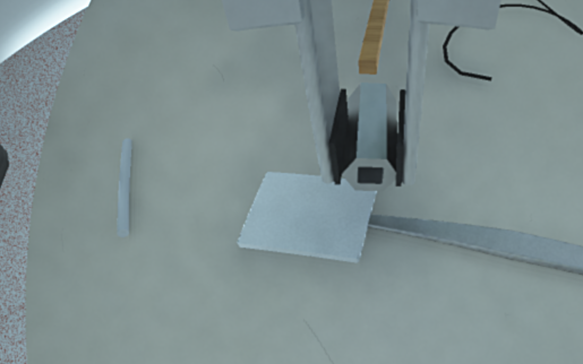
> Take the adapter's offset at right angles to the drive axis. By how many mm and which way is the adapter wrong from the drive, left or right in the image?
3.3 mm right
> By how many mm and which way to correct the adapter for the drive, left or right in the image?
3.3 mm left
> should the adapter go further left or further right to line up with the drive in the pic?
further left
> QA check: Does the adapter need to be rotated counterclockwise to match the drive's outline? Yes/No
Yes
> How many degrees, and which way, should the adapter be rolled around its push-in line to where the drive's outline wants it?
5° counterclockwise.
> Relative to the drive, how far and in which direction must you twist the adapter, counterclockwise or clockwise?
Twist it 5° counterclockwise.
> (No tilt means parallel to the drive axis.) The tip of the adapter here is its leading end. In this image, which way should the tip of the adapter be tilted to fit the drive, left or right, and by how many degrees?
Right, 4 degrees
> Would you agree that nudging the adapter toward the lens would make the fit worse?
Yes
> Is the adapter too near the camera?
Yes
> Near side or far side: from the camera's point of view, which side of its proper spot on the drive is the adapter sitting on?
Near side
